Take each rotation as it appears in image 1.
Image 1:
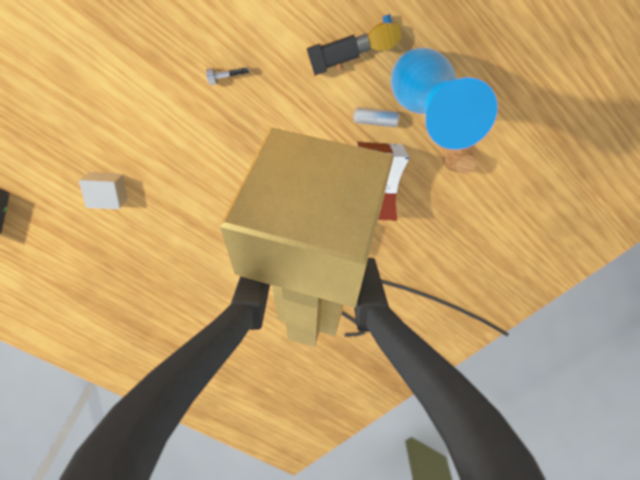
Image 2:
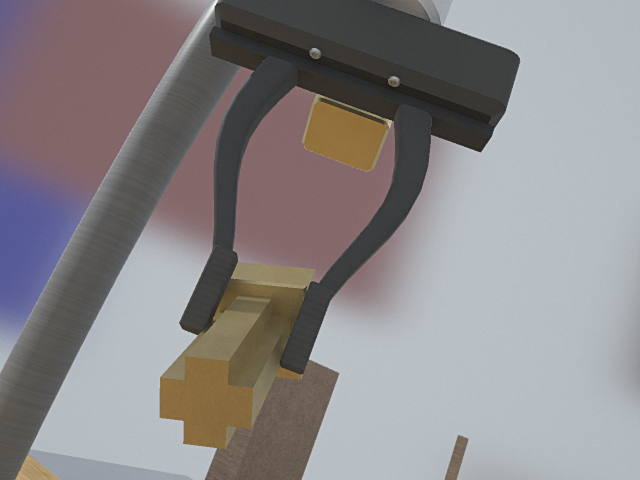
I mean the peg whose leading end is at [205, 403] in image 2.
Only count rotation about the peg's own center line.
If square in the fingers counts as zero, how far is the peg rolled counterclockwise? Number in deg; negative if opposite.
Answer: -16
